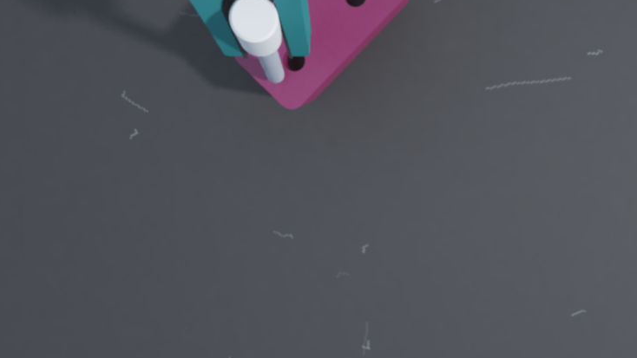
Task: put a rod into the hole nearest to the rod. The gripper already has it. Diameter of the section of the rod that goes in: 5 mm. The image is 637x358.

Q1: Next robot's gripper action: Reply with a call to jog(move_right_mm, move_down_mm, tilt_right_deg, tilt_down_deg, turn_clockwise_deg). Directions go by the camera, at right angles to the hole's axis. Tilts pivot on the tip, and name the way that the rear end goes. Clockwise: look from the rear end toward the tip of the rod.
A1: jog(4.9, -4.0, -8, 12, 0)
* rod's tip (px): (275, 74)
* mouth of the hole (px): (294, 60)
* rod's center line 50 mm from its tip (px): (257, 27)
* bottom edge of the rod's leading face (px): (275, 83)
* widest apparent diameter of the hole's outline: 23 px
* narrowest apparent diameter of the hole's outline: 22 px
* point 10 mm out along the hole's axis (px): (287, 60)
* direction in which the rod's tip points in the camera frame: [-0.15, -0.04, 0.99]
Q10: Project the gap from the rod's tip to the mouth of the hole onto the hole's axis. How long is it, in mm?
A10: Can't tell exactly when looking along the axis: probably 0 to 6 mm. A look from the side would settle it.
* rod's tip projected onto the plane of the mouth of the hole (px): (277, 74)
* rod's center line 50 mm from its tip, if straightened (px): (222, 81)
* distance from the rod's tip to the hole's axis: 6.3 mm
